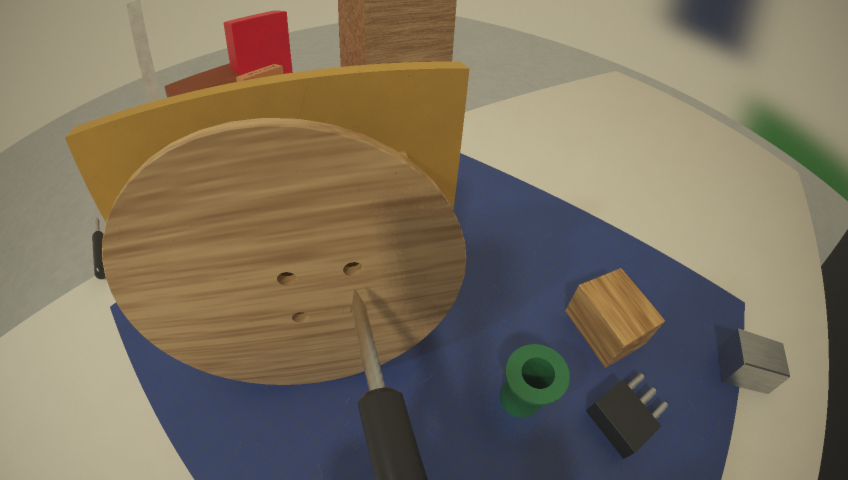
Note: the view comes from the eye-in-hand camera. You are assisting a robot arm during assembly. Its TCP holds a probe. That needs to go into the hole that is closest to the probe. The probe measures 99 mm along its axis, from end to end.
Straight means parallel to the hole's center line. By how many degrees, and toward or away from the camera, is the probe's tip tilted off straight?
3.8 degrees, toward the camera.

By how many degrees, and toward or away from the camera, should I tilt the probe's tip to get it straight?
3.8 degrees, away from the camera.

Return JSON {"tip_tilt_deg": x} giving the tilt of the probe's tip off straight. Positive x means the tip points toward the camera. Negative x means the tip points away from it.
{"tip_tilt_deg": 3.8}

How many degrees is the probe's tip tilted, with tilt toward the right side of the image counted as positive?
-1.6°

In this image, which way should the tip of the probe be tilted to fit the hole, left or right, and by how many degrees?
Right, 1.6 degrees

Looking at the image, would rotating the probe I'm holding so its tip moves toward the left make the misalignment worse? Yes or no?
Yes
